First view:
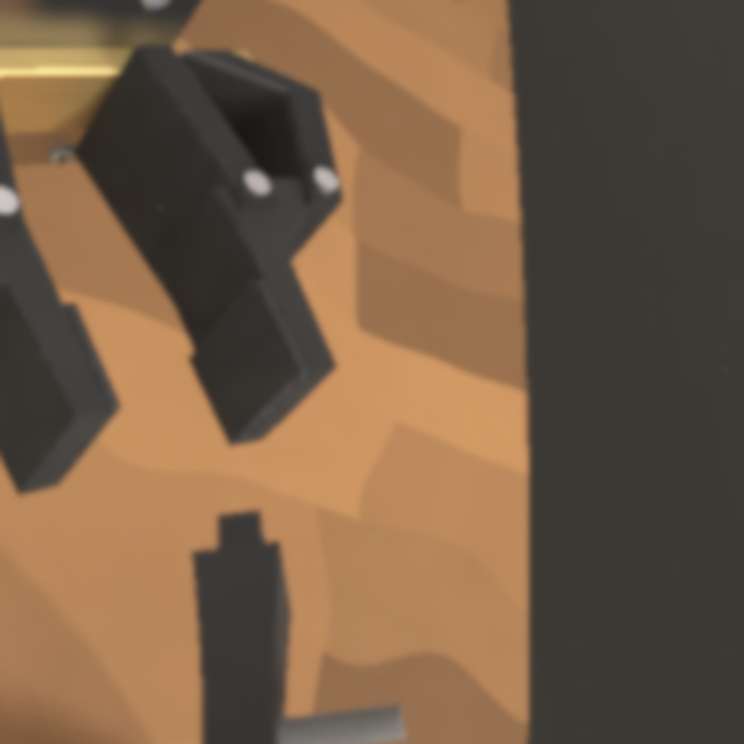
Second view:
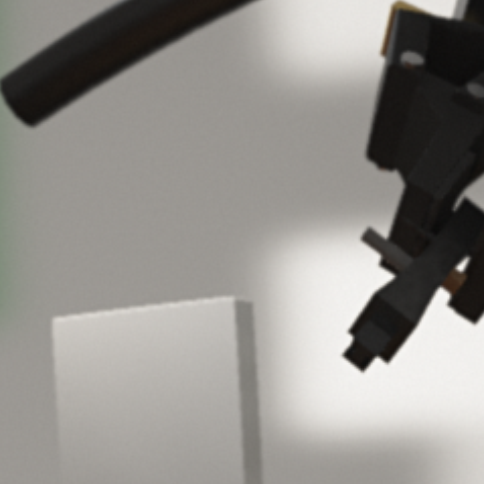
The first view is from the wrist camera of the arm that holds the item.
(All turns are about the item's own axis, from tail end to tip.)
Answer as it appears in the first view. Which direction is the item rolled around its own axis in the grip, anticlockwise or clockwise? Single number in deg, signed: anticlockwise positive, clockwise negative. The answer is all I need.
+8

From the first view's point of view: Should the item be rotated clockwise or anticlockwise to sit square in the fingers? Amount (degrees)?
clockwise, 8°

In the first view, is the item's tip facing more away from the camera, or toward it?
away
